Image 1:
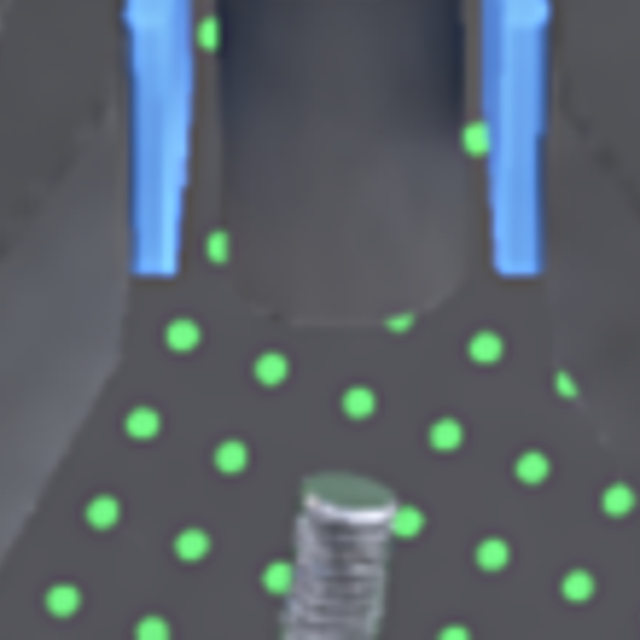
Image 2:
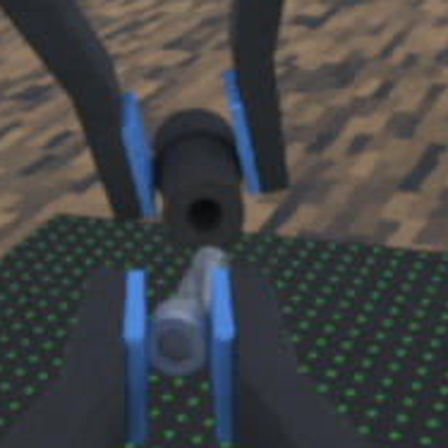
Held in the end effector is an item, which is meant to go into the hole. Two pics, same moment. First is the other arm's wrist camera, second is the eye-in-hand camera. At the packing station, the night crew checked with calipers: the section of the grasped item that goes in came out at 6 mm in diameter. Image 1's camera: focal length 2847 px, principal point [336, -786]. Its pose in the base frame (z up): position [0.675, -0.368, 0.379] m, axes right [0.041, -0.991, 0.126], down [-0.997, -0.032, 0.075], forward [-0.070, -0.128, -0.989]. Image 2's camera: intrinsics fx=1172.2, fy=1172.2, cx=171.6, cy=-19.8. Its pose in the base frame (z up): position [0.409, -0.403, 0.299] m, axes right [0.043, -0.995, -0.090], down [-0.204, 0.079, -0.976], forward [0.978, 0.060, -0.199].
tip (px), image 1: [350, 492]
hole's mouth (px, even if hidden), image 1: [347, 270]
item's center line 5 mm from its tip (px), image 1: [337, 576]
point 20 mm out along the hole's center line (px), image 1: [356, 591]
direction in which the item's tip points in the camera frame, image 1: [0.16, -0.99, 0.05]
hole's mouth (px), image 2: [204, 215]
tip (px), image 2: [211, 264]
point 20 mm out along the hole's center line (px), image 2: [211, 267]
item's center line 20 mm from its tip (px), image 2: [190, 311]
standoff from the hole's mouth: 14.9 mm
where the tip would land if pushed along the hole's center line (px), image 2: [205, 225]
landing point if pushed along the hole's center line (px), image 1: [343, 255]

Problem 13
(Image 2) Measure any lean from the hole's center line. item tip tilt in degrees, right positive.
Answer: 11.4

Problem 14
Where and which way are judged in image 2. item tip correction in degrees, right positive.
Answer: -11.4

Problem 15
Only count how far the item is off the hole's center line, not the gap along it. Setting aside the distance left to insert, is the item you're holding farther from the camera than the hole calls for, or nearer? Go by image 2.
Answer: Farther

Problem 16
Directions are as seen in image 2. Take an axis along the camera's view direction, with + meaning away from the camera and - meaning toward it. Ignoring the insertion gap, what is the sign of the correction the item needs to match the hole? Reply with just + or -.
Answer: -

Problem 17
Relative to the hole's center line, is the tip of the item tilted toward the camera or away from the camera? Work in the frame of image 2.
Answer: away

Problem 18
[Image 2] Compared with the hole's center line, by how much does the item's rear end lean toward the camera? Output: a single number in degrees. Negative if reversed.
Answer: 7.9
